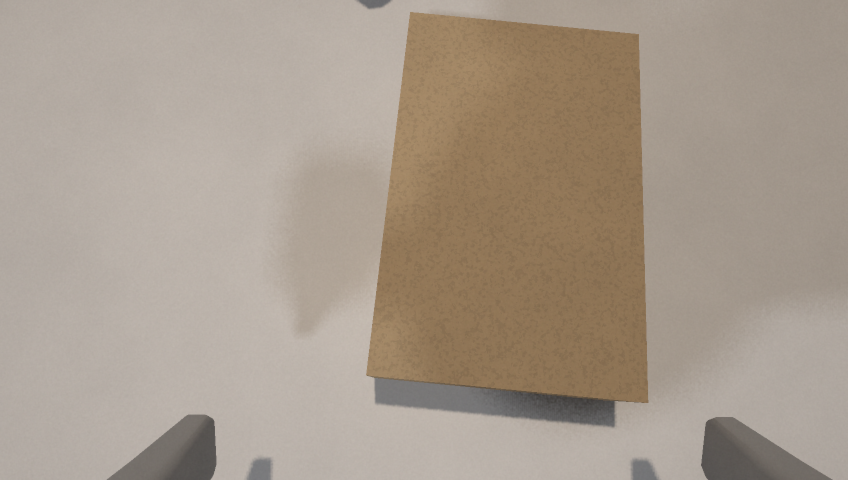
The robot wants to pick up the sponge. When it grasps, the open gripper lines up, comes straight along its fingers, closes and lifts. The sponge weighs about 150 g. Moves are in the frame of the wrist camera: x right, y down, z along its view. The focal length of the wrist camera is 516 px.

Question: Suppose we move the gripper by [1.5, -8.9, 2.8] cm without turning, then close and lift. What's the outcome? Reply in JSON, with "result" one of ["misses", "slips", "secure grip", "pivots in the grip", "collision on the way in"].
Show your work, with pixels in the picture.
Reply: Open fingertips: [325, 31] and [702, 39]
Their height above the table: 4.5 cm
Way in: clear.
Between the pads: nothing. They close 1.5 cm short of it.
Answer: {"result": "misses"}

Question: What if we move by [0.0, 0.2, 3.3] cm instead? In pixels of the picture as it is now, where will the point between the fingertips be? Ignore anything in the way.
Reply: [452, 400]
